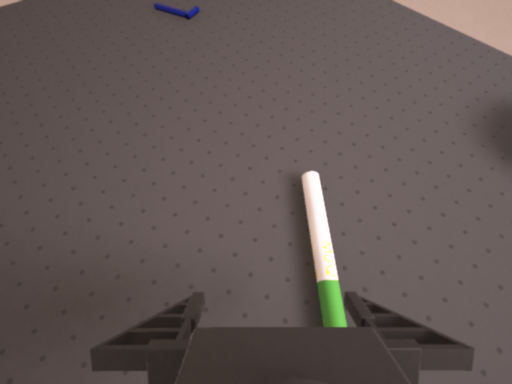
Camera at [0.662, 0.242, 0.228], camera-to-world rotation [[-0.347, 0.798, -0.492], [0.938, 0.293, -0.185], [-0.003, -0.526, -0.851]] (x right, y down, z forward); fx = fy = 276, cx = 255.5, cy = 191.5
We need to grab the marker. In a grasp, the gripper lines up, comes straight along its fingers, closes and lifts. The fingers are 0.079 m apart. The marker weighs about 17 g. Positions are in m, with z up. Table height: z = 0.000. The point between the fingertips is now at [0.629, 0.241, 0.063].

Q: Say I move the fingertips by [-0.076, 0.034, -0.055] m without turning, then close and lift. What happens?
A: It's held firmly, and lifts cleanly.

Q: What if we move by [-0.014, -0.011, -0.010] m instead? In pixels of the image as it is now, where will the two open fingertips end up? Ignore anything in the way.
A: [201, 273] and [326, 273]

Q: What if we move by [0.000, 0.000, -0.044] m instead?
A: [214, 310] and [327, 310]

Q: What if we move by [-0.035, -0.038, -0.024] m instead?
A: [184, 238] and [292, 238]

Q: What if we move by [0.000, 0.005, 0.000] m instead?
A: [212, 301] and [352, 301]

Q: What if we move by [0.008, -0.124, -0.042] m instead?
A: [63, 260] and [166, 260]

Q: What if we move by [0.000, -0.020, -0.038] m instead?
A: [188, 298] and [301, 298]

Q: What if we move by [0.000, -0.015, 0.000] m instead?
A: [181, 288] and [317, 288]

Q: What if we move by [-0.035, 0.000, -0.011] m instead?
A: [230, 249] and [349, 248]
